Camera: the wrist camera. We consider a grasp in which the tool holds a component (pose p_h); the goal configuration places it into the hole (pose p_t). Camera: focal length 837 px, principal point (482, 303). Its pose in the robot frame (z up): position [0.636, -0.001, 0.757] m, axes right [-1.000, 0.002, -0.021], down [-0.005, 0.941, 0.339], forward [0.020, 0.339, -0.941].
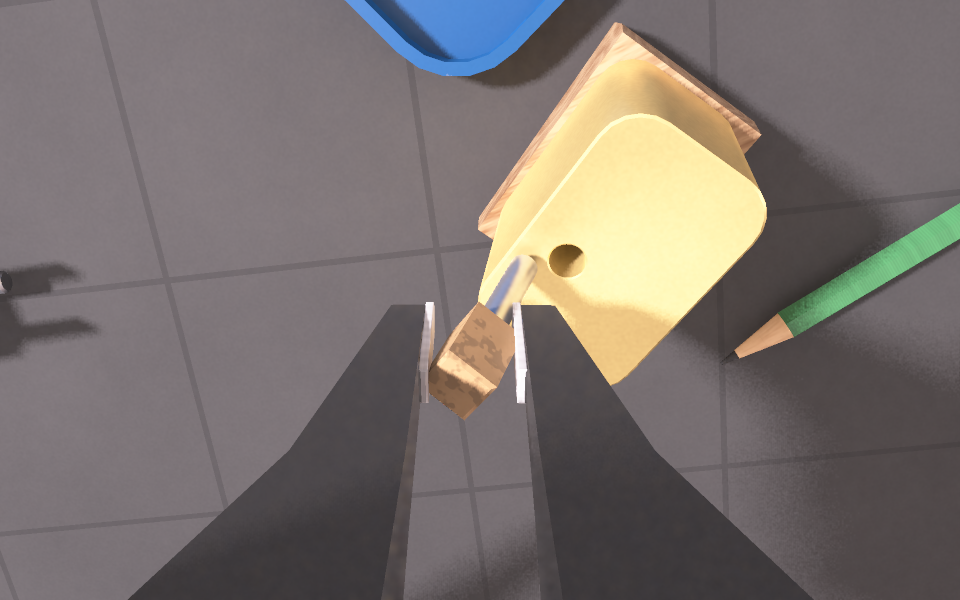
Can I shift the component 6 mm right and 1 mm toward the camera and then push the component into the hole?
No. Tilt the component's tail end 10° right and 3° toward the camera, pivoting on its tip. Then make that move, and guide it straight in.
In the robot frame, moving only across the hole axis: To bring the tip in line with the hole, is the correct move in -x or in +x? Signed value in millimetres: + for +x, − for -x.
-6
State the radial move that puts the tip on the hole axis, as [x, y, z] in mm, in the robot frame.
[-6.5, -0.2, 0.7]
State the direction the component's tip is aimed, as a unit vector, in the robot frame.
[-0.28, -0.18, -0.94]
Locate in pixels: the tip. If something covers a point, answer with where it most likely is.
(524, 265)
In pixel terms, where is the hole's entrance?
(567, 261)
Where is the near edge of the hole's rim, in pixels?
(569, 245)
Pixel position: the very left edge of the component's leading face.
(515, 263)
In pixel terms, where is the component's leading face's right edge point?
(534, 267)
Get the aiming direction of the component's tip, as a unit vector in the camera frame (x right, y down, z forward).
[0.30, -0.49, 0.82]
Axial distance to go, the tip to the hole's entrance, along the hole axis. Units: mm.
1 mm
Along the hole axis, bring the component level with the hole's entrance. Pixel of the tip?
(525, 261)
